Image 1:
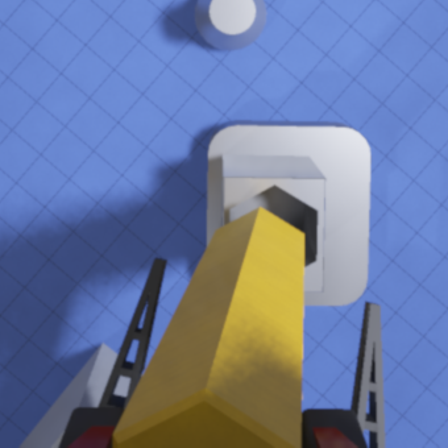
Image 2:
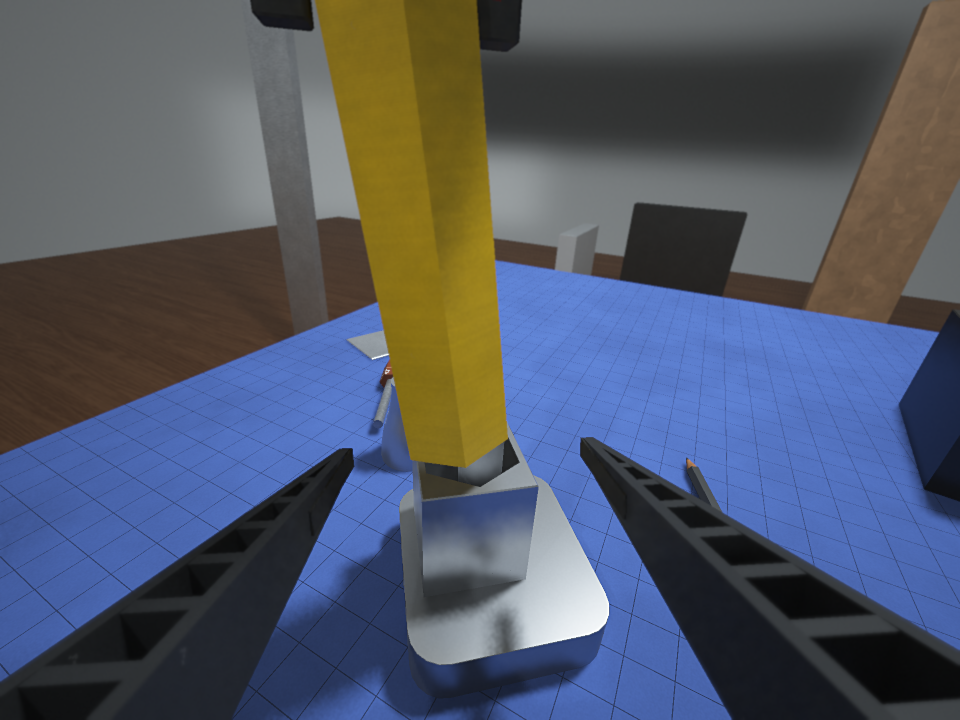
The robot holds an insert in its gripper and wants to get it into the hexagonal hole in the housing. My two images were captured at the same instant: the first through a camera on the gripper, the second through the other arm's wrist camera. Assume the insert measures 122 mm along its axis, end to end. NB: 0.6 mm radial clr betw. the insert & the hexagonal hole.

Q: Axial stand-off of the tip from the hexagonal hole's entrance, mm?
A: 10.0 mm
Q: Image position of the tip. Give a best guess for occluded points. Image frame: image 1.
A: (259,256)
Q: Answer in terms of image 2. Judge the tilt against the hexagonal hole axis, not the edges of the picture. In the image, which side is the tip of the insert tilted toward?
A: Right
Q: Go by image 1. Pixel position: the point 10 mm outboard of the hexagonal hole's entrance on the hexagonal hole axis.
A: (276,243)
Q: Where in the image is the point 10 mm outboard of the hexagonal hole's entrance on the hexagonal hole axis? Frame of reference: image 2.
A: (469,426)
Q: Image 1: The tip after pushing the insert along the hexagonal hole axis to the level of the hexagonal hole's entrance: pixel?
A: (257,247)
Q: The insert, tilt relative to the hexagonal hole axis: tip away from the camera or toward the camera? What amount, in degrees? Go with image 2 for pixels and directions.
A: away, 1 degree
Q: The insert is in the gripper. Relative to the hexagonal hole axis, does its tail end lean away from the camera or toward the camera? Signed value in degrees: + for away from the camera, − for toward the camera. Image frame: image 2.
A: -1
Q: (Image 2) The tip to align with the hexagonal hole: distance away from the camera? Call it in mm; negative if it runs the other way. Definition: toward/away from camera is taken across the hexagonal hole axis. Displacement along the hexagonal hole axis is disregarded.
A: 5.4
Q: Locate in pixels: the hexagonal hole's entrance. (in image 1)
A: (273,235)
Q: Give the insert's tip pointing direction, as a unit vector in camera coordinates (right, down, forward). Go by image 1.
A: [0.12, -0.01, 0.99]
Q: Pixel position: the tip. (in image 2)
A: (455,435)
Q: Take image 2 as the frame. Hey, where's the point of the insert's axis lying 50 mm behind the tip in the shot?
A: (434,283)
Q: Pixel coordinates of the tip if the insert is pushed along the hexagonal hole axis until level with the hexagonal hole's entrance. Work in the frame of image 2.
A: (455,460)
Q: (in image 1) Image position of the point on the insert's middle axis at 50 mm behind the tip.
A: (246,316)
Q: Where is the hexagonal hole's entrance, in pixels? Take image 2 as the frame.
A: (468,450)
